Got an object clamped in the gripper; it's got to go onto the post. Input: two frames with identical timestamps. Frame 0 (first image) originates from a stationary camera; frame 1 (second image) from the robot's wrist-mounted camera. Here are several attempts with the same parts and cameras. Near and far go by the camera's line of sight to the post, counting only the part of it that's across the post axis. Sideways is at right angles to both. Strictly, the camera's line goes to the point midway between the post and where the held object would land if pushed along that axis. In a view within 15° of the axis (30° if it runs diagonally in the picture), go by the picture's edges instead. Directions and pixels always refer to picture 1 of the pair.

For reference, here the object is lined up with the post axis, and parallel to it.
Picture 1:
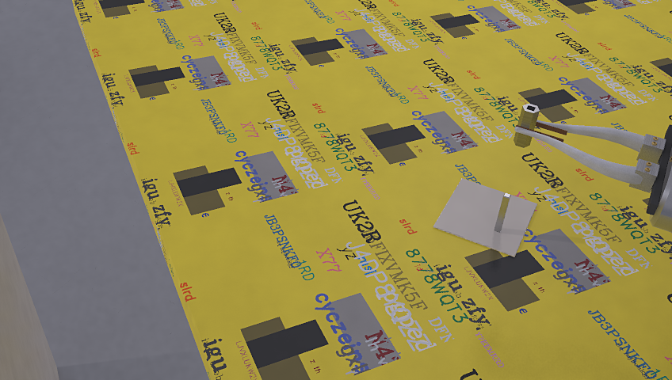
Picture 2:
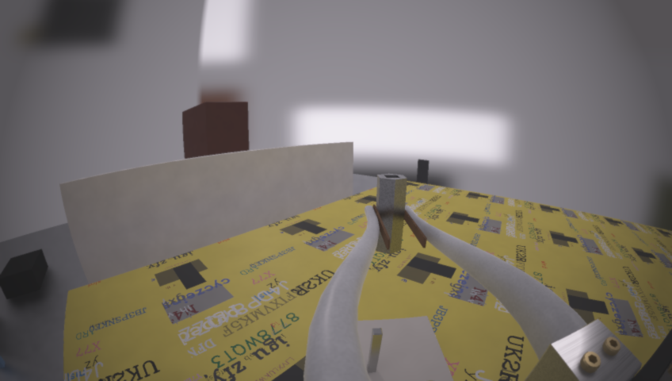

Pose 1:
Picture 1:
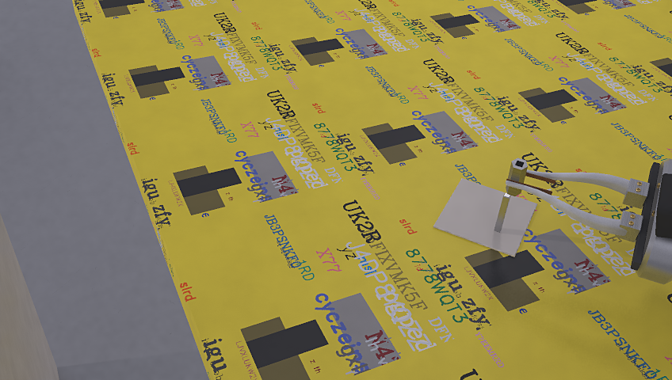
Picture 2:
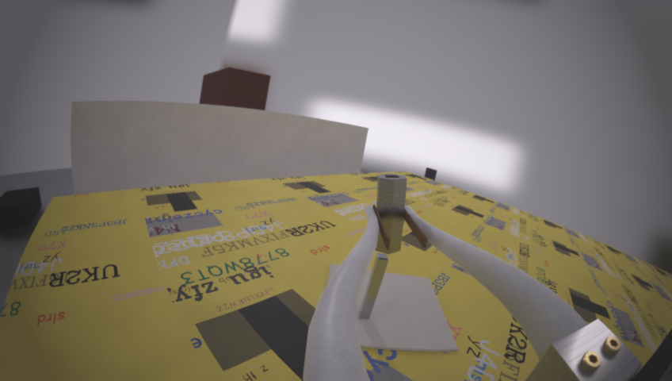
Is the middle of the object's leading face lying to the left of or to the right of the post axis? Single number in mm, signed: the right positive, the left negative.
4
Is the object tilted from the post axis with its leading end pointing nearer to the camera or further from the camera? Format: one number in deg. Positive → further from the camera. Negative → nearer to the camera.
10
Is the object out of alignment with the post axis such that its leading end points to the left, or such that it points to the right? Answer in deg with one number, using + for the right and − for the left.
2

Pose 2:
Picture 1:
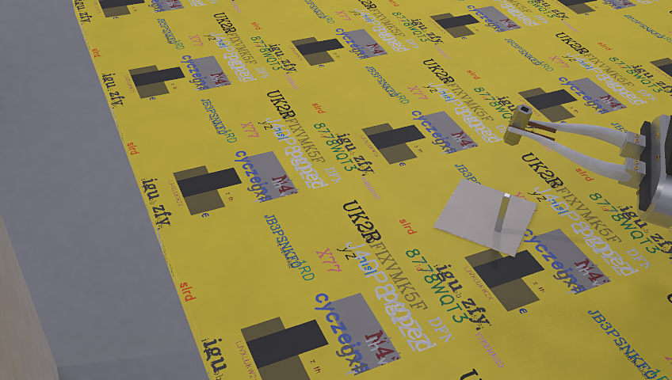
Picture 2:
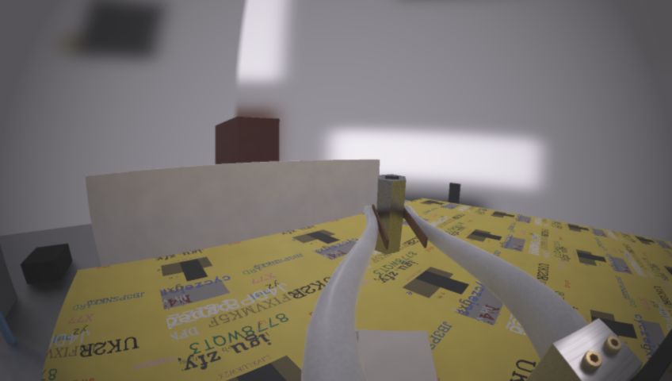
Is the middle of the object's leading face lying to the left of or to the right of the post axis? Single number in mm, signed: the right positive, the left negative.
-10
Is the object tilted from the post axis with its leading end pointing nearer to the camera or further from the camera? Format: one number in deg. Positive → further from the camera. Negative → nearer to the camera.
1
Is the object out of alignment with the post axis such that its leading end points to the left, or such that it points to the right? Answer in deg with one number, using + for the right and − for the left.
-8

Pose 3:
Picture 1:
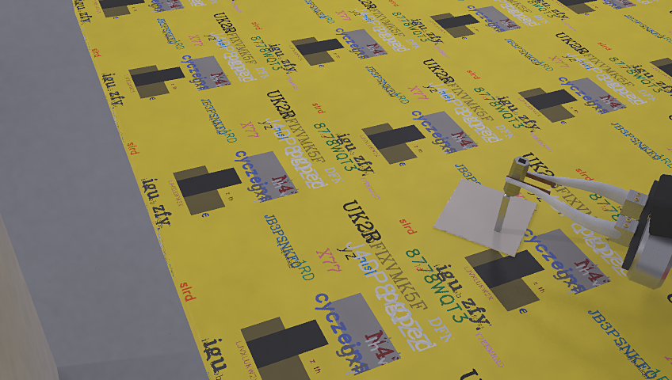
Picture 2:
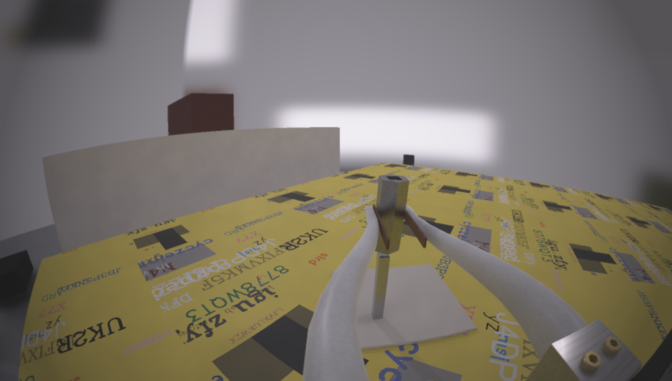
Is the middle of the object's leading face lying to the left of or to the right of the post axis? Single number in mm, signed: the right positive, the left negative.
2
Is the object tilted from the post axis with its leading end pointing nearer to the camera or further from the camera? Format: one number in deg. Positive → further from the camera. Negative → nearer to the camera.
-2
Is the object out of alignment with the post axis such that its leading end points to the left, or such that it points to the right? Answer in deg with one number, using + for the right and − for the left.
-4

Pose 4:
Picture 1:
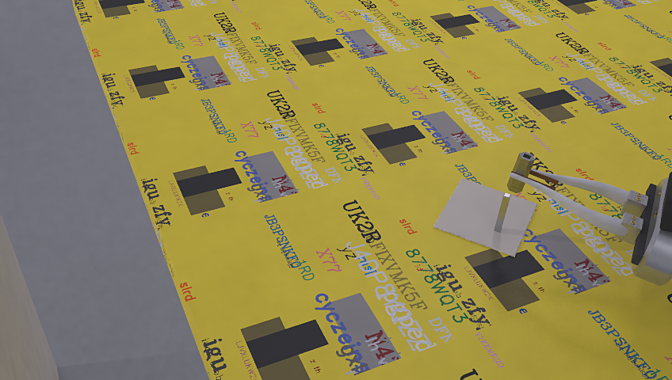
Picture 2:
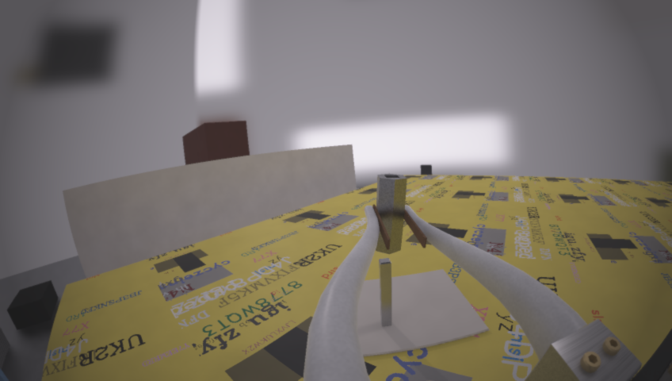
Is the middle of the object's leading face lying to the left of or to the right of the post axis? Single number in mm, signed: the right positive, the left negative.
5
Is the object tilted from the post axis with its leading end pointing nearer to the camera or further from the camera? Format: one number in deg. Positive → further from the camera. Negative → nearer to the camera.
-5
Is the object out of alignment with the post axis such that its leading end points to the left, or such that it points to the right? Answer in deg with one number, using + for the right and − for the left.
-5
